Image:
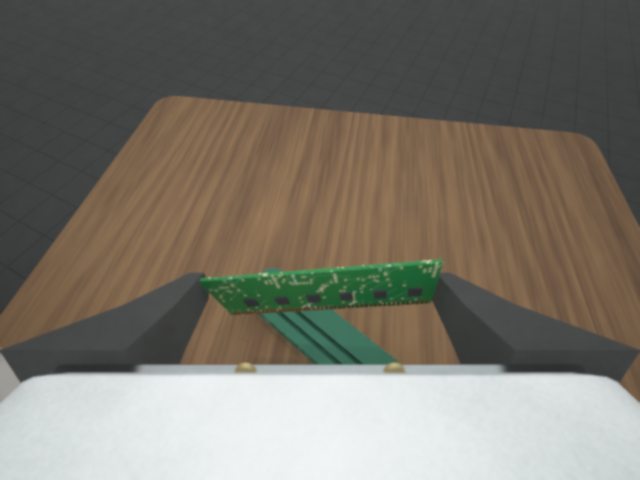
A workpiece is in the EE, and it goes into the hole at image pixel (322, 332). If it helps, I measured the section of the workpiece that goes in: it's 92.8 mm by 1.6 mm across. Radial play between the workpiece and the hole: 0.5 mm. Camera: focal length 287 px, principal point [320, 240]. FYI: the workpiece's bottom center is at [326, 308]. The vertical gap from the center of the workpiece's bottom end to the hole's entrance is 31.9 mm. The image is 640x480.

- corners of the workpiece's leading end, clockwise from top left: [236, 312], [424, 300], [425, 304], [236, 315]
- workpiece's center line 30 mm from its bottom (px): [315, 274]
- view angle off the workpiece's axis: 26°
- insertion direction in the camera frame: [0.00, 0.52, 0.86]
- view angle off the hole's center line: 13°
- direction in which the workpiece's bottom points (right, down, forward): [0.16, 0.61, 0.77]
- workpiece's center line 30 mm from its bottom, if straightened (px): [328, 283]
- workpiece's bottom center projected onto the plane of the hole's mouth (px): [325, 326]

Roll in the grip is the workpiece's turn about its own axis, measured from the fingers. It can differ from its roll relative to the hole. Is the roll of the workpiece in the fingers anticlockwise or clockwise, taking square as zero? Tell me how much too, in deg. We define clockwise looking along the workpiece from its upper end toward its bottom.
clockwise, 1°

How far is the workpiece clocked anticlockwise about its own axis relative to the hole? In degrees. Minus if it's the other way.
39

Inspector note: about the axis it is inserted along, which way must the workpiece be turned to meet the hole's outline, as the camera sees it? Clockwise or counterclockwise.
clockwise

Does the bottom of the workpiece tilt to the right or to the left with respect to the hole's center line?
right

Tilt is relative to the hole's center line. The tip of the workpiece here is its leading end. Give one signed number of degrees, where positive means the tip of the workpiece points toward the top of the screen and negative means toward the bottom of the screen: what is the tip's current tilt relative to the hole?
-7

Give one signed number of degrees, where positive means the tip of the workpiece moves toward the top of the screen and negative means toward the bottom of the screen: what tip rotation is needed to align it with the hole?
7

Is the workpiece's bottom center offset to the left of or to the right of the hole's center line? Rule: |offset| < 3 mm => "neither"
neither

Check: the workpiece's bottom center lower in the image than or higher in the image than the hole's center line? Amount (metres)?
higher, 0.004 m

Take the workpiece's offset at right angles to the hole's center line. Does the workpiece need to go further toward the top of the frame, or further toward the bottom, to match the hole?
Further toward the bottom
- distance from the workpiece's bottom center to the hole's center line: 0.004 m
